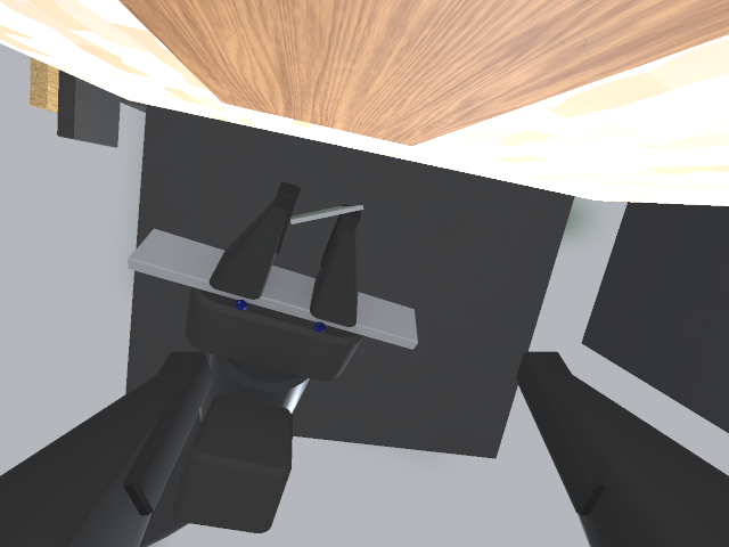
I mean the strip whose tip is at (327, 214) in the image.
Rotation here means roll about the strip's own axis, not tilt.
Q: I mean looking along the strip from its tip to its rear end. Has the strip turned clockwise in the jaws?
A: no
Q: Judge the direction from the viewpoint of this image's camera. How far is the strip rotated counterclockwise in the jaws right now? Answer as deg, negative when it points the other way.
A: +30.8
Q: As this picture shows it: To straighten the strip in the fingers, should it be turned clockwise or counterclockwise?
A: clockwise
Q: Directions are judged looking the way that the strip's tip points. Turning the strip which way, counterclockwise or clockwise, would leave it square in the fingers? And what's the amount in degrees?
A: 30.8° counterclockwise
